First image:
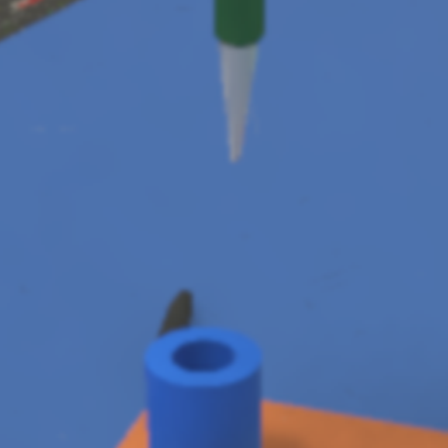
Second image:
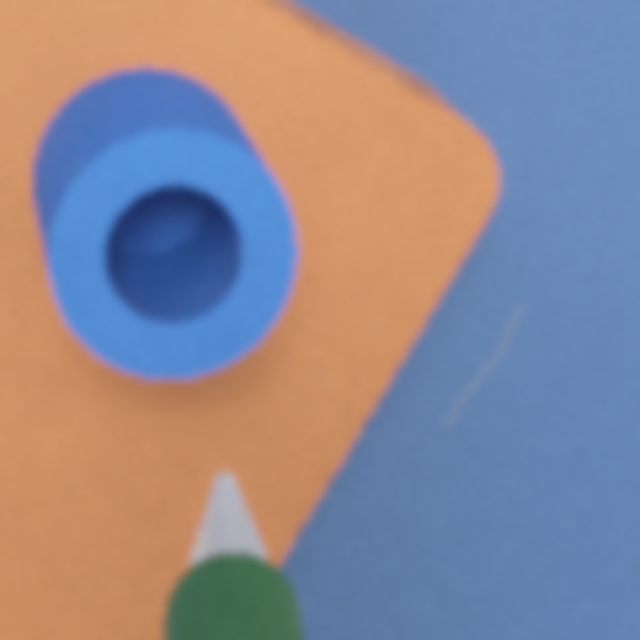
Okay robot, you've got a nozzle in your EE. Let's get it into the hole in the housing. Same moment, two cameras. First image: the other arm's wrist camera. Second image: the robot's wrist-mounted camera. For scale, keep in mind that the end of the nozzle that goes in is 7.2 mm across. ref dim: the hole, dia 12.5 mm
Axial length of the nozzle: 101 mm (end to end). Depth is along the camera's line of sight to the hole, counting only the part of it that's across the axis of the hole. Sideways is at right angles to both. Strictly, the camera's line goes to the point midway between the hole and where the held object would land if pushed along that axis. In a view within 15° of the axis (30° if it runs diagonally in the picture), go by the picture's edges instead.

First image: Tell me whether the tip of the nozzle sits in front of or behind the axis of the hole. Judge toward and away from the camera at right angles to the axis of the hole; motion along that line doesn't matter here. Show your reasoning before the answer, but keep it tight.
The first image: leading end at (235, 159), hole at (203, 356)
The second image: leading end at (224, 482), hole at (173, 254)
Let g be the gap along the axis, d the offset away from the first image's camera, and s the offset to the right in the first image
s ≈ 6.3 mm
In the first image it looks 35.5 mm out along the axis: 0.86 g + 0.51 d - 0.01 s = 35.5
In the second image it looks -2.8 mm across the axis (right is positive): 0.83 d - 0.56 s = -2.8
Solving: g = 40.8 mm, d = 0.9 mm
Final answer: behind

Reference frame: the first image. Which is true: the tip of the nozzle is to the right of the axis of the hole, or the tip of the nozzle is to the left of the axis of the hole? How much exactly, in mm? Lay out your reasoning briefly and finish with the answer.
Leading end at (235, 159), hole at (203, 356)
Gap along the axis ≈ 40.8 mm
Pushed straight in, it lands at (236, 353)
Its miss has a component of 32.9 px to the right
Scale that way ≈ 5.22 px/mm
Offset = 32.9 / 5.22 = 6.3 mm
Final answer: right, 6.3 mm

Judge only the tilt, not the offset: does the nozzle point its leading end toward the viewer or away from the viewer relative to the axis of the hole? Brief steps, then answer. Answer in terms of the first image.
If it were straight, the nozzle would be seen about 66° from end-on
It's seen about 60° from end-on
Its tail end leans 66 - 60 = 6° toward the viewer, so its leading end points away from the viewer
Final answer: away

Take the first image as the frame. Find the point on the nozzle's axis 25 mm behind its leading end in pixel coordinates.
(238, 34)

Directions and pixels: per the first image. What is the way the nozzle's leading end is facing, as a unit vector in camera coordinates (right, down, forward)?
[-0.06, 0.83, 0.56]

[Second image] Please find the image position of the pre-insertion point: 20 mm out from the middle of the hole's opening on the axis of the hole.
(199, 317)

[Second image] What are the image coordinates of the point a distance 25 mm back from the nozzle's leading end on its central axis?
(232, 617)

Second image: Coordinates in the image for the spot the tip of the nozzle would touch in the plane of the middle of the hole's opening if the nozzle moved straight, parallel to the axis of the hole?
(168, 325)

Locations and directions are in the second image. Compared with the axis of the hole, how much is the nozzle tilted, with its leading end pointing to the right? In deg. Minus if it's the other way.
6

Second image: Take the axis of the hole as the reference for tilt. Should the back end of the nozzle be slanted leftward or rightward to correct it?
It should be slanted rightward.
